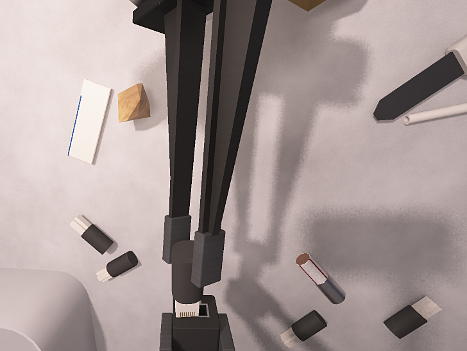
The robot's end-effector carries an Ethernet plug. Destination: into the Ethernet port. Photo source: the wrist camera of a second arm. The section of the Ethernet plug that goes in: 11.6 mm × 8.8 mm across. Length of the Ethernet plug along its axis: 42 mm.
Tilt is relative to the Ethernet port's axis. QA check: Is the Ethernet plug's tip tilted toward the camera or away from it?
The tip is tilted 11° away from the camera.

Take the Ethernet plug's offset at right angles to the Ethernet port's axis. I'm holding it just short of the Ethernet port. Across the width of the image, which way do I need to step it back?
To the right.

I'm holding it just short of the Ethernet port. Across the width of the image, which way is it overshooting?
To the left.

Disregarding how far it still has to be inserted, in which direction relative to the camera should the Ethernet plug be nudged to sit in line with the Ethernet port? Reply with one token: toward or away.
away
